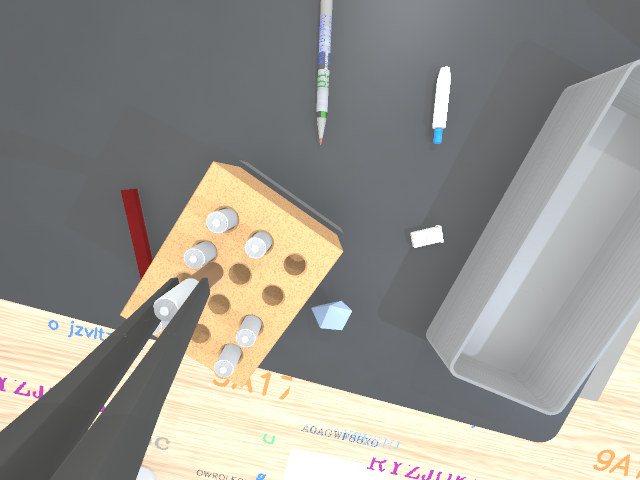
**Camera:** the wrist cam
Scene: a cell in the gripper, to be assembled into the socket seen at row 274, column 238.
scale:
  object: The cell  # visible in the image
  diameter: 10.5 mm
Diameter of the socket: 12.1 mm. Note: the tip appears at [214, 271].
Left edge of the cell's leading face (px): [205, 270]
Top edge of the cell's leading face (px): [213, 262]
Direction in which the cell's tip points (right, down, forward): [0.08, -0.25, 0.97]
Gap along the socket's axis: 3.1 mm
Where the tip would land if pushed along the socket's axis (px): [216, 269]

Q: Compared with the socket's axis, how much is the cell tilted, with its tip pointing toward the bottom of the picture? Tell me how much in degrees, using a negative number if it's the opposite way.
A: -3

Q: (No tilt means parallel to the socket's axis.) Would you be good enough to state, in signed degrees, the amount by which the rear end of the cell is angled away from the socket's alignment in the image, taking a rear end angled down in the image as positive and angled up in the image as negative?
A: +3°

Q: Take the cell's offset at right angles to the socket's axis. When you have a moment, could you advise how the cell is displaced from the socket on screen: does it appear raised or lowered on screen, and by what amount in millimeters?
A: Raised, 3.0 mm

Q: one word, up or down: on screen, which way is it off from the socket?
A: up

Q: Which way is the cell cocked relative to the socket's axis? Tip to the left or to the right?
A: Right

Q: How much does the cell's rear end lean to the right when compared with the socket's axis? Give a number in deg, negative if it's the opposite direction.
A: -5

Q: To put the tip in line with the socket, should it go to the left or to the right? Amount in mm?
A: 12.1 mm right
